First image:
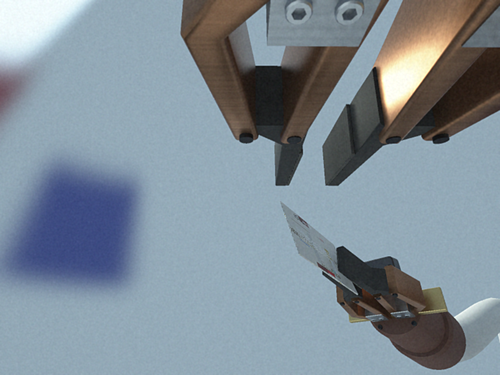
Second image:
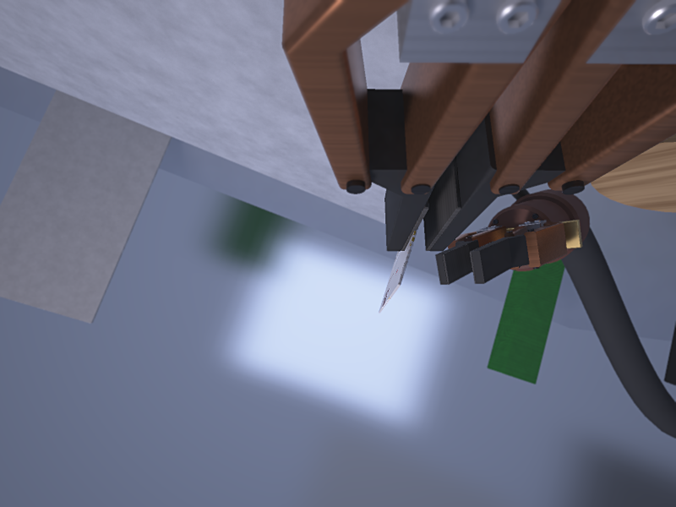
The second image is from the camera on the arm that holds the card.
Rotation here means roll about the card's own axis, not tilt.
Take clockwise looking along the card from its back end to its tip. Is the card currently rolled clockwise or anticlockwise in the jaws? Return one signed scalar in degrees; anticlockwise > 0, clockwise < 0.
-19
